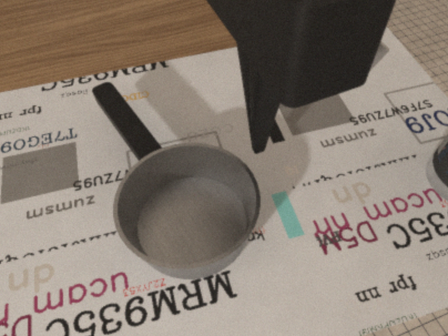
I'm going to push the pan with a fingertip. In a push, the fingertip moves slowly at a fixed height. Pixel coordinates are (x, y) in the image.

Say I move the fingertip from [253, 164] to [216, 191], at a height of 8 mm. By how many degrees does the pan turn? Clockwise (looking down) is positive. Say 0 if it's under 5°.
0
